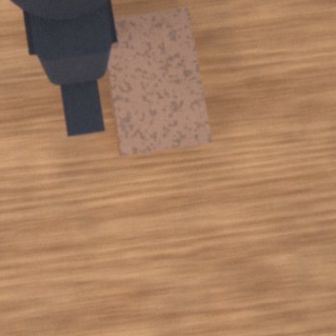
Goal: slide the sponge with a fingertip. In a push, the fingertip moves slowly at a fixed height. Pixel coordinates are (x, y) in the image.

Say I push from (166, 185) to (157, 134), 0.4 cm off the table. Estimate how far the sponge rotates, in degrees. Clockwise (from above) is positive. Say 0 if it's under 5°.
0

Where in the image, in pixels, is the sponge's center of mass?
(152, 83)
